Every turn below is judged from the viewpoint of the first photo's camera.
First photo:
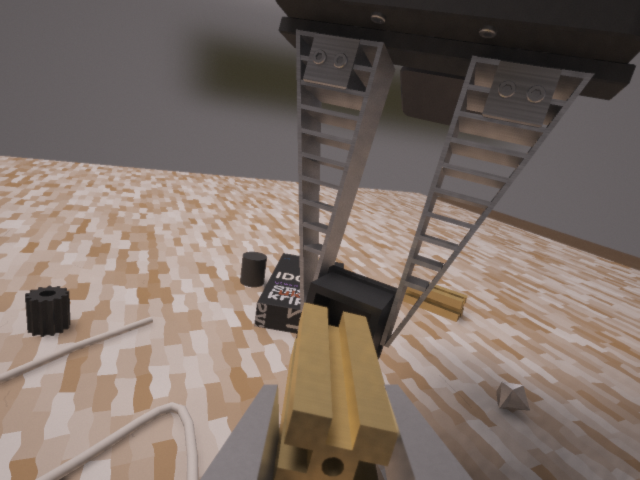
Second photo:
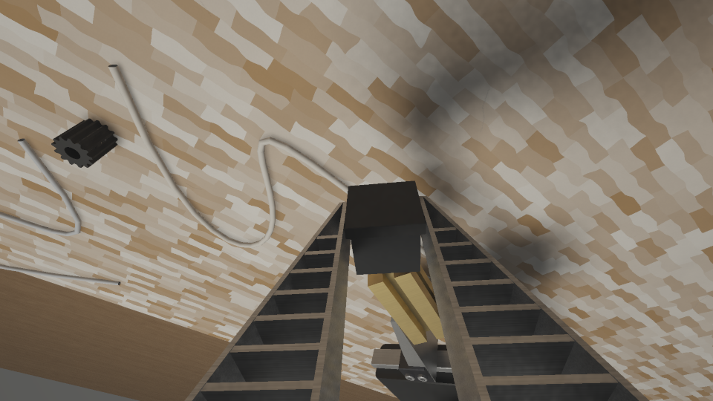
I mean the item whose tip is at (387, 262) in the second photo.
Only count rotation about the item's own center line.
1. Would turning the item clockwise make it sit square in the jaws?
no
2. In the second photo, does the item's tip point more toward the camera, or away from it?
toward
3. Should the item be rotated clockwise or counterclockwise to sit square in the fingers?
counterclockwise
